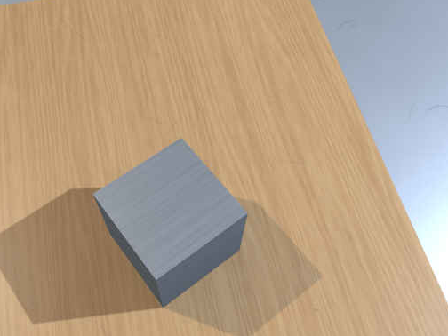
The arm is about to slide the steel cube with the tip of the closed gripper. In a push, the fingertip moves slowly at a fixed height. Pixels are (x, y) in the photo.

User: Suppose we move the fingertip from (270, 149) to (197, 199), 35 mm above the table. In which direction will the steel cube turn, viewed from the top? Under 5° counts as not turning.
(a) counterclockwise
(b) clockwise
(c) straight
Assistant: c
